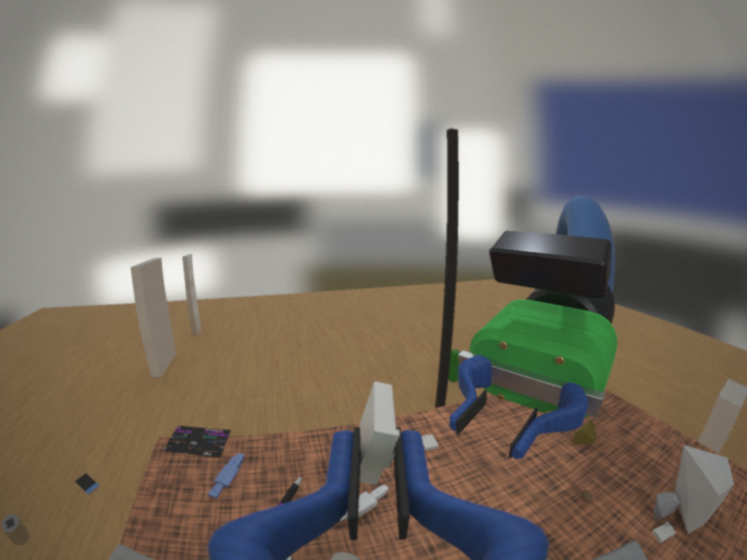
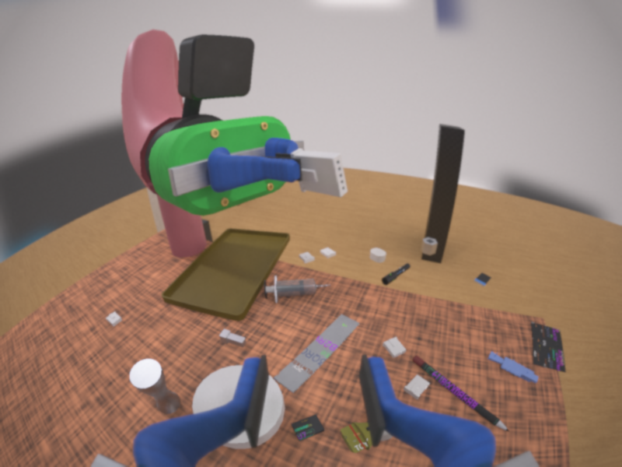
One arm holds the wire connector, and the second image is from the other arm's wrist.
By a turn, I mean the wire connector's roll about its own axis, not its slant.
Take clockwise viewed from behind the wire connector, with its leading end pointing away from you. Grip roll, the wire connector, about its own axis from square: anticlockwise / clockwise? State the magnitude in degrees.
15 degrees clockwise

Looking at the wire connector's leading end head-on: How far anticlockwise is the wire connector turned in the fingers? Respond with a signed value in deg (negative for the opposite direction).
15
